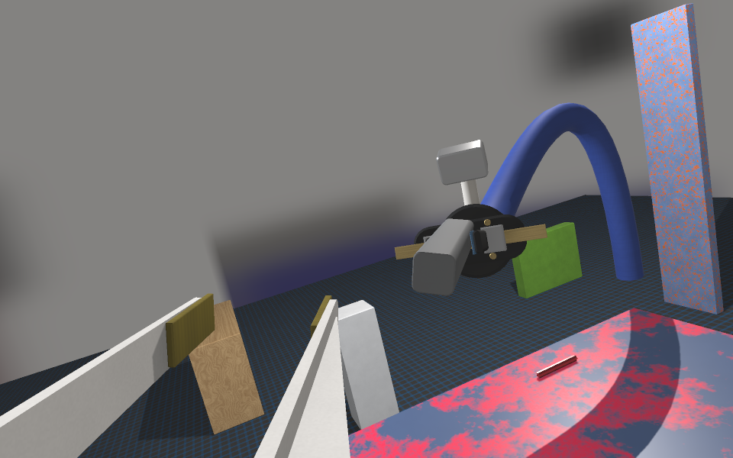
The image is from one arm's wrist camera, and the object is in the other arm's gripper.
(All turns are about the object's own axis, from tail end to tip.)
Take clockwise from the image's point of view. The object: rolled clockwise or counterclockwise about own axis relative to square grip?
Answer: Clockwise

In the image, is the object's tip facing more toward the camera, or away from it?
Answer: Toward

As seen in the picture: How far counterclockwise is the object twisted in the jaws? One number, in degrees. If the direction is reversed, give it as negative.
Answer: -14

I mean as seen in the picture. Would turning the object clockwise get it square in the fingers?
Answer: No
